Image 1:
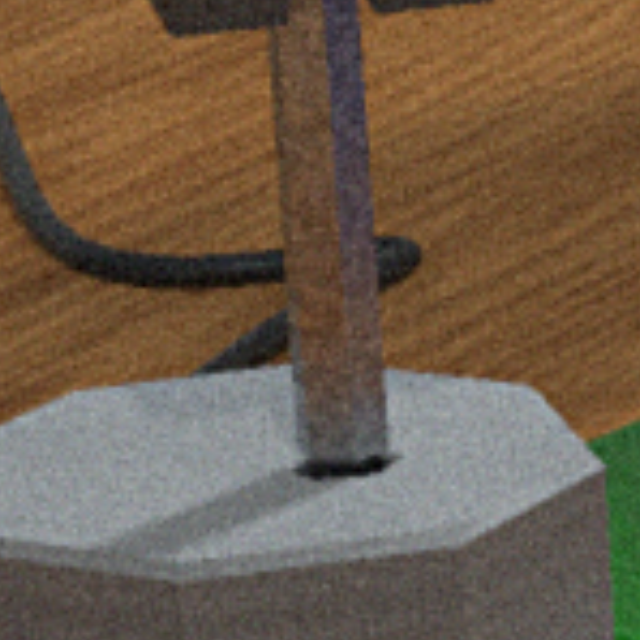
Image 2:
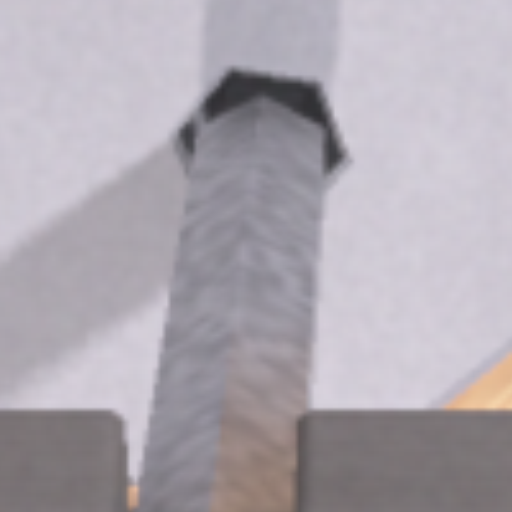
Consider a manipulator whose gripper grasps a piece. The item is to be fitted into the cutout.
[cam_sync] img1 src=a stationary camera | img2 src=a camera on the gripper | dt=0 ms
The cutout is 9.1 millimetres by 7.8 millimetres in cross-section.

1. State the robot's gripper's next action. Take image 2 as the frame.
Twist the piece 20 deg counterclockwise, as seen from its tail end. Then push it straight in.
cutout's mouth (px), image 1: (342, 462)
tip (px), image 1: (343, 449)
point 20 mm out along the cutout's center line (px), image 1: (325, 226)
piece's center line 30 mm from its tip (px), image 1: (318, 93)
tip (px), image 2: (262, 161)
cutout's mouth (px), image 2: (260, 147)
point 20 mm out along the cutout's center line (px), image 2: (241, 315)
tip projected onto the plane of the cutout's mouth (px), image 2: (262, 153)
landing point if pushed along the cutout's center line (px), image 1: (344, 463)
